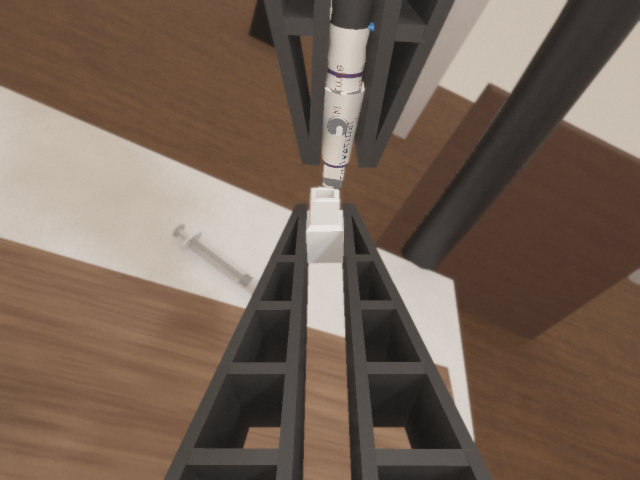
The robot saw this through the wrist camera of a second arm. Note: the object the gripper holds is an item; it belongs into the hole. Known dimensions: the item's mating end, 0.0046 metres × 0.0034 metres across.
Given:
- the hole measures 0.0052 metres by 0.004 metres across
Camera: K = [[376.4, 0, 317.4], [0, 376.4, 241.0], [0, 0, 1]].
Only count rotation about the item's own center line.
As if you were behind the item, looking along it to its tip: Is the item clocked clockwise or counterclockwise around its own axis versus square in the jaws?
Clockwise
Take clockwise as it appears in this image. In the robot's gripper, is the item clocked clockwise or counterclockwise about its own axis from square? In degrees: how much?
10° clockwise
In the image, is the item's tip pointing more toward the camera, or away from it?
Away
